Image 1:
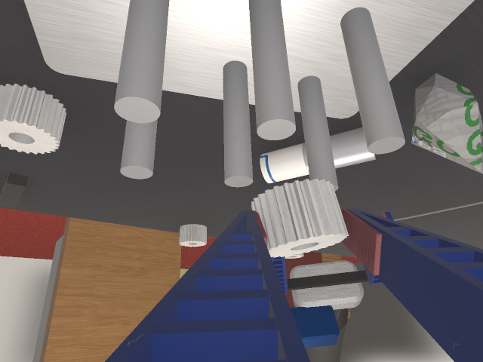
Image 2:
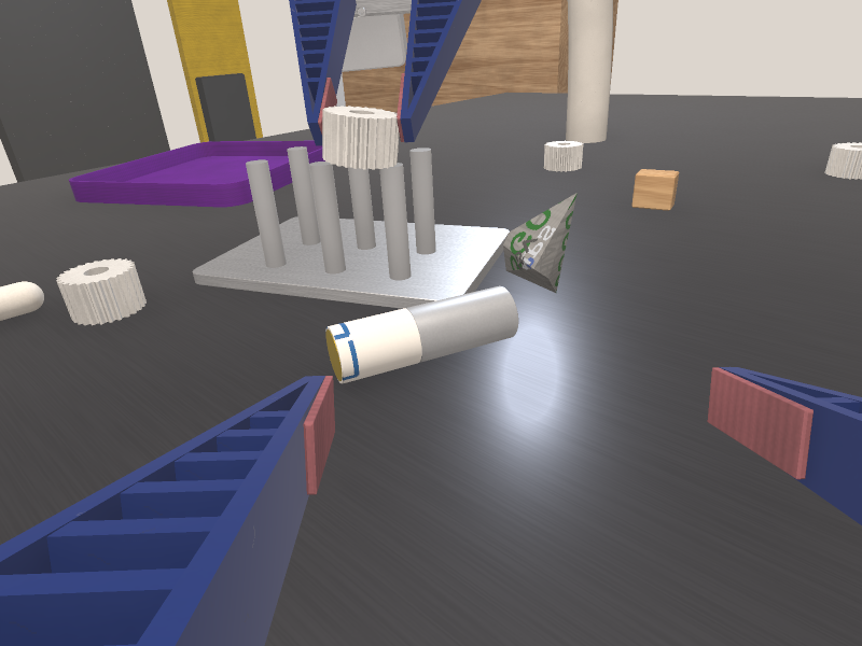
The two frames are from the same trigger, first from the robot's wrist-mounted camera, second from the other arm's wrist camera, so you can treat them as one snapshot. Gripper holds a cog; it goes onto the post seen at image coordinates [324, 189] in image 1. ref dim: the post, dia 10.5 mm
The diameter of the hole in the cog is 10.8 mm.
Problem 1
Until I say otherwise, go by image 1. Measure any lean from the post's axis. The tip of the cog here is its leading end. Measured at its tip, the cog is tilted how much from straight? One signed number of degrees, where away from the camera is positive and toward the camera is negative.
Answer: -2°
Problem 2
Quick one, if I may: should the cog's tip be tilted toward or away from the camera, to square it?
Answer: Away
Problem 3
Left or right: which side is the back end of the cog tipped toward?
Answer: Right
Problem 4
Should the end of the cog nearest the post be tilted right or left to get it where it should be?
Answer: right
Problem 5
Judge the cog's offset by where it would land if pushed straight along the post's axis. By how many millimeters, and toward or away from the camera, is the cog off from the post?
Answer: 3.2 mm toward the camera.
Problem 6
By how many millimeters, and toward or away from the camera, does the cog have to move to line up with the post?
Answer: 3.2 mm away from the camera.
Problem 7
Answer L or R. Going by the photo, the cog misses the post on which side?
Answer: L
